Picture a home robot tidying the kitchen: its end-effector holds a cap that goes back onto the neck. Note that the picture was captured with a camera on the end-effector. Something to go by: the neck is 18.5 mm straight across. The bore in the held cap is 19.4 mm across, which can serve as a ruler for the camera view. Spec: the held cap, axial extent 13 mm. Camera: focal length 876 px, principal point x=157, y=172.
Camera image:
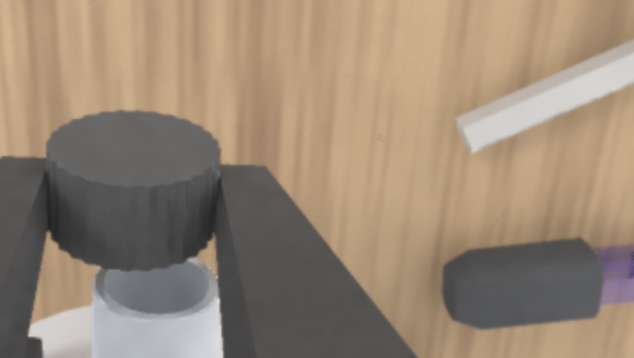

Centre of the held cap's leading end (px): x=131, y=224
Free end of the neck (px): x=156, y=282
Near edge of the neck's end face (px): x=156, y=321
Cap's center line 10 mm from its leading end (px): x=133, y=162
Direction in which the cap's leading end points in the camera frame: [-0.04, 0.88, 0.46]
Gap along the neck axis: 8 mm
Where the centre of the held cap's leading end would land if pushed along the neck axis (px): x=130, y=269

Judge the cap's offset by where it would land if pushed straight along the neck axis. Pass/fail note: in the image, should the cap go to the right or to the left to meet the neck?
To the right

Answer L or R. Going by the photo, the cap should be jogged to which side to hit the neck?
R

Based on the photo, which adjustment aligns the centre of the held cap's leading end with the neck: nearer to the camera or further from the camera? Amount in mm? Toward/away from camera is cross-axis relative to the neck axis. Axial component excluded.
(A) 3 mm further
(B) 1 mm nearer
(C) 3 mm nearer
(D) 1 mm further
C

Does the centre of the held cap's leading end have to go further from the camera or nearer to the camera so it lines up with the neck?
Nearer

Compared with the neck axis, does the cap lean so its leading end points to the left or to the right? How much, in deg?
0°
